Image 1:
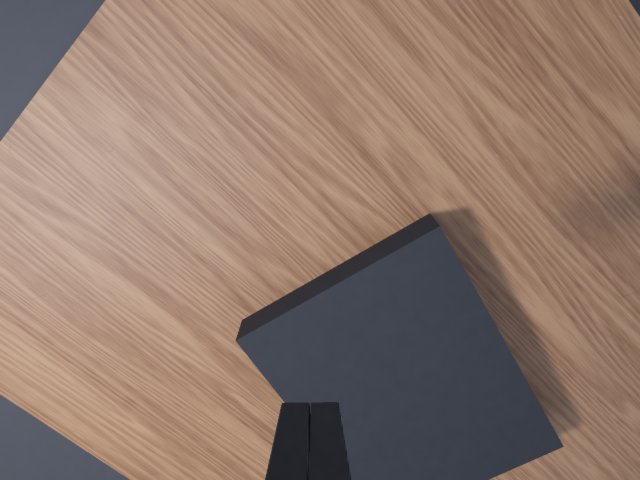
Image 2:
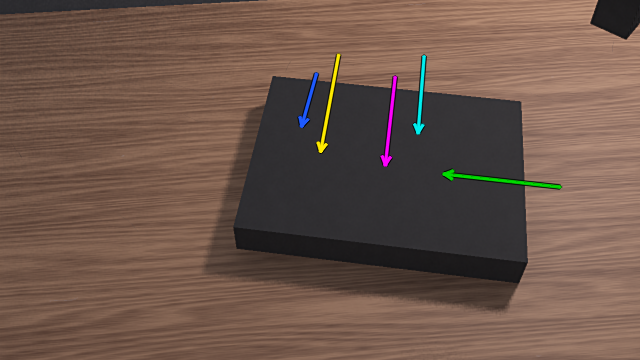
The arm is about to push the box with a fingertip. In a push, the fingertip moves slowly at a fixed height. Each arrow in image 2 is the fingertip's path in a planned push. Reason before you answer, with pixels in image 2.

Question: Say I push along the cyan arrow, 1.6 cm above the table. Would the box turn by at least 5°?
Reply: Center of mass: [386, 171]
Path: [424, 56] to [418, 132]
Looking along the push, its line passes 1.7 cm left of the center of mass.
Pushing on the left turns it clockwise.
Answer: Yes
